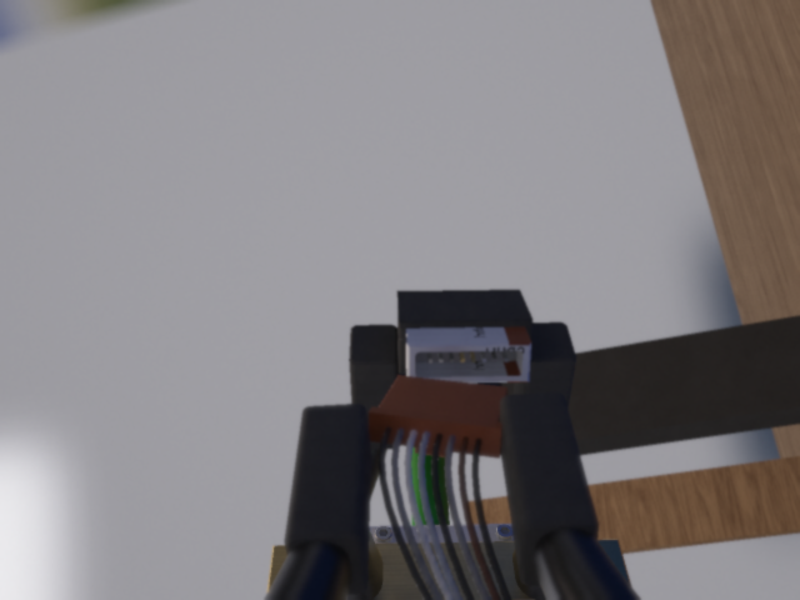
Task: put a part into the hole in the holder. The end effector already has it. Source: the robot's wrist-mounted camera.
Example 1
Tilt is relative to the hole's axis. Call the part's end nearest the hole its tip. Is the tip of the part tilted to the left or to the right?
The tip is tilted to the right.

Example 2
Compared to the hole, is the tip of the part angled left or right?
Right.

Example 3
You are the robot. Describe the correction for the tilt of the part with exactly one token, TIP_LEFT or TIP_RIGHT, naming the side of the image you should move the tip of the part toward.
TIP_LEFT

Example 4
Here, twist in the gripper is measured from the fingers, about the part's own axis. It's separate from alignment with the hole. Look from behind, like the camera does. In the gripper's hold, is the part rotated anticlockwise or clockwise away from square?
It's rotated clockwise by 5.0 degrees.

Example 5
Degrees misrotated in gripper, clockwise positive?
+5.0°

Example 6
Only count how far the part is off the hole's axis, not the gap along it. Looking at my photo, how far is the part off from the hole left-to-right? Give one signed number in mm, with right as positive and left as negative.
-3.9 mm

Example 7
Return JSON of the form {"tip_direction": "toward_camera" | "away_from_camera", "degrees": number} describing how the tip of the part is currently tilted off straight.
{"tip_direction": "away_from_camera", "degrees": 6.7}

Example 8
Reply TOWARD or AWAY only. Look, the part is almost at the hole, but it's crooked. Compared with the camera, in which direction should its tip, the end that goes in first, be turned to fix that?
TOWARD

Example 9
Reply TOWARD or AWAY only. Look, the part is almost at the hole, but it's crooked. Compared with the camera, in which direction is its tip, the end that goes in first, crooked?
AWAY
